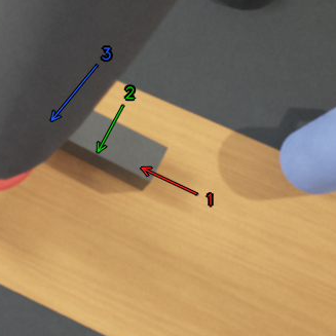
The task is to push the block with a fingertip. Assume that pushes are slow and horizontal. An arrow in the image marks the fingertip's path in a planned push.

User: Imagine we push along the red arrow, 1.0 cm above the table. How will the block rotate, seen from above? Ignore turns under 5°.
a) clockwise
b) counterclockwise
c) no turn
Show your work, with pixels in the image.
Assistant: The push goes from (196, 193) to (141, 168).
In the image, it goes mostly left.
The center of mass is at (105, 145). Projected to the push's height, it's at (104, 150).
The push's line passes through the center of mass.
Pushing left, through the center of mass, slides it with almost no turn.
Answer: c
